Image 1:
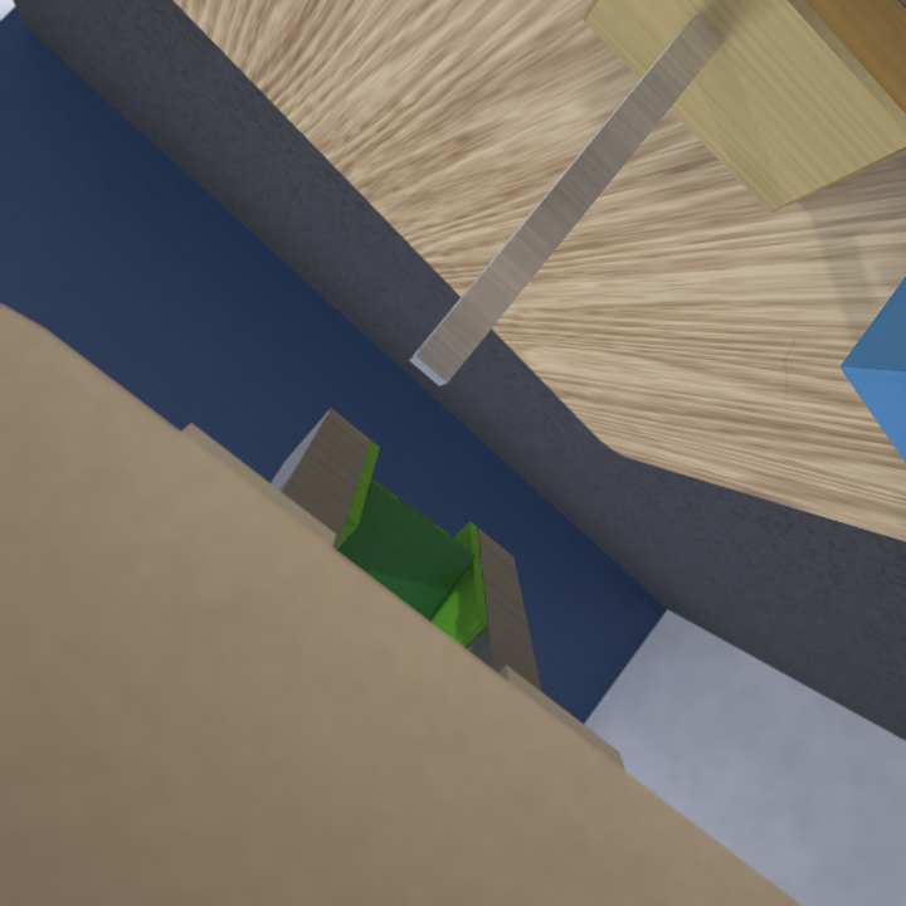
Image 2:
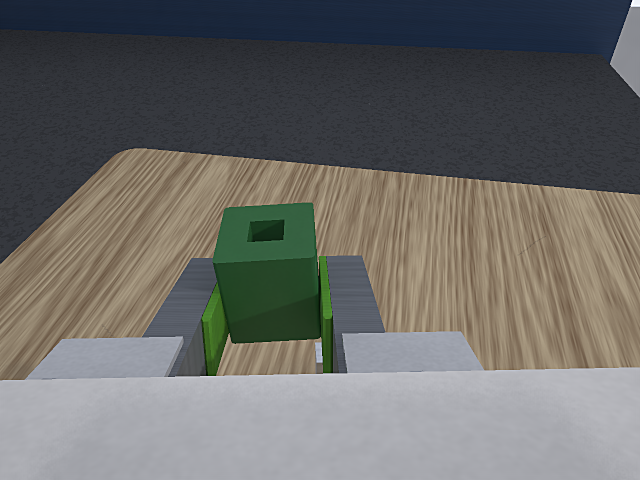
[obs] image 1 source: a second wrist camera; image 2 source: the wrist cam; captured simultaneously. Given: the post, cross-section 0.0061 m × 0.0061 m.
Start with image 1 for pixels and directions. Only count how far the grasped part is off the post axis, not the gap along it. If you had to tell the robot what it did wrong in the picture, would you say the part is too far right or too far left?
I'd say it's too far right.

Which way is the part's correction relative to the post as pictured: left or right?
Left

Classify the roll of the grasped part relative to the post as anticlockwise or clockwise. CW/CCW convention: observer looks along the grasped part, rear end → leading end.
clockwise

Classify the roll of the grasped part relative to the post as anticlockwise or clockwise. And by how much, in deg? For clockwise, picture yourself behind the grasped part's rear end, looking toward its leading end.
clockwise, 2.2°

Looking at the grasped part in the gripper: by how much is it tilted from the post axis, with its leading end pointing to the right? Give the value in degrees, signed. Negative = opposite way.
-2.8

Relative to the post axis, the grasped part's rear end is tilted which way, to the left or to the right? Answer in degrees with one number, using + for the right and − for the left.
2.8

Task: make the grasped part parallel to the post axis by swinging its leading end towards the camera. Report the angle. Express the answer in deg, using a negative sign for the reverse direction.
-2.3
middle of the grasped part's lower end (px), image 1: [414, 510]
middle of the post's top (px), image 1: [427, 371]
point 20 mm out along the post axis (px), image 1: [342, 475]
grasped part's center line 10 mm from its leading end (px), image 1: [374, 566]
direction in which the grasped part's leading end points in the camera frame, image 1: [0.58, -0.81, 0.07]
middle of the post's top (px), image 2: [328, 351]
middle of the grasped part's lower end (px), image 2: [277, 310]
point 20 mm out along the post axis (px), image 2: [329, 290]
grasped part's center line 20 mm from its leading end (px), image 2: [266, 233]
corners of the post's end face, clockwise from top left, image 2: [315, 342], [339, 341], [342, 361], [316, 362]
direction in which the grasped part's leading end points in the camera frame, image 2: [0.06, 0.80, 0.60]
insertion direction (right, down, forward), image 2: [0.00, 0.78, 0.62]
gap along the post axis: 17 mm
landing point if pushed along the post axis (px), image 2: [281, 362]
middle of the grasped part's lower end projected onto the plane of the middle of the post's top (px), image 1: [487, 418]
